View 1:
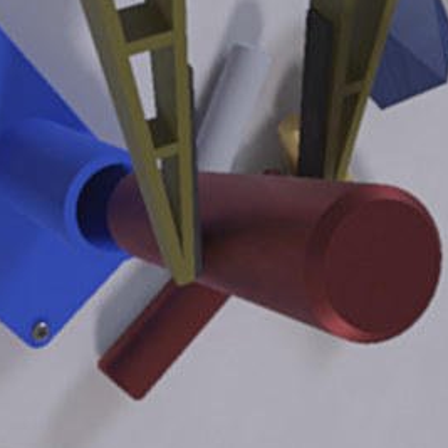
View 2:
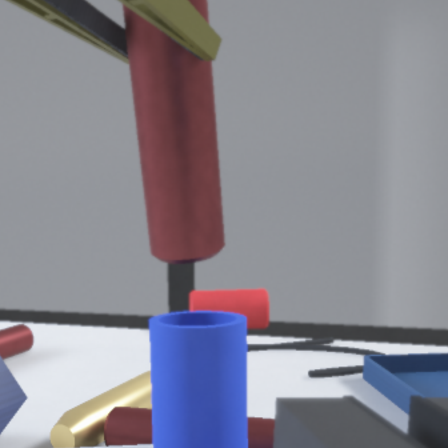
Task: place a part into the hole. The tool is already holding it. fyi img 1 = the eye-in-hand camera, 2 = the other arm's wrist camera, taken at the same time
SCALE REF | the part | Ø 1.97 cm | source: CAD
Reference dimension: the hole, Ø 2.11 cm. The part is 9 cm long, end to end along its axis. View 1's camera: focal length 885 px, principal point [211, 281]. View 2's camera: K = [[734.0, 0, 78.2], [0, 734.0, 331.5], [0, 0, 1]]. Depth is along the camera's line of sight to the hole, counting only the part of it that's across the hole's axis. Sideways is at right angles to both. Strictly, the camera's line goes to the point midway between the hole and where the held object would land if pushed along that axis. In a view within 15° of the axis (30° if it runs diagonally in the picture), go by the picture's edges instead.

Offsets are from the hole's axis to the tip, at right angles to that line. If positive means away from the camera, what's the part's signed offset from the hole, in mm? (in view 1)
-2.3 mm
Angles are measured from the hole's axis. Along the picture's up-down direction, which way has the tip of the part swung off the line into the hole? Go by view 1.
Downward
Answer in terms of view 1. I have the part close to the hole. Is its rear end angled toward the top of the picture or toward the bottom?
Top
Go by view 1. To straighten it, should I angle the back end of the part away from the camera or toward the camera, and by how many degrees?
Away from the camera, 13 degrees
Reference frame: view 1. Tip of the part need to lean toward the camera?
Yes
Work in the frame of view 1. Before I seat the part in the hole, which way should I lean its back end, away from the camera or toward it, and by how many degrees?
Away from the camera, by 13 degrees.
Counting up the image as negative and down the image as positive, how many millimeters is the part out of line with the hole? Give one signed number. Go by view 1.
-2.2 mm
